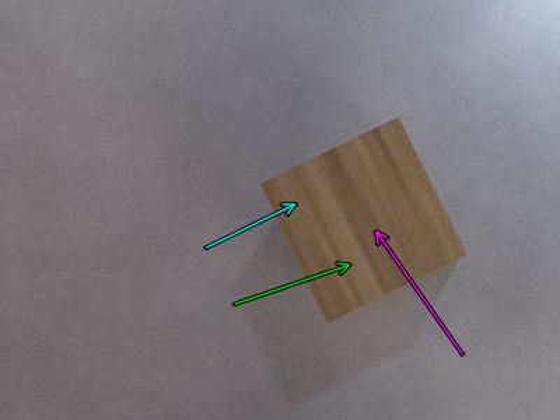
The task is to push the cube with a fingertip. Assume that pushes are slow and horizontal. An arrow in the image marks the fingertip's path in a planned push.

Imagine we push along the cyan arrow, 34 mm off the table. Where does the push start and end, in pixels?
From (206, 247) to (294, 204)

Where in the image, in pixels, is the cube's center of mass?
(369, 223)

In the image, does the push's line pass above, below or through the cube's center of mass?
Above it

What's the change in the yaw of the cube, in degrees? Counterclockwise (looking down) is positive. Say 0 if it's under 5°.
-16
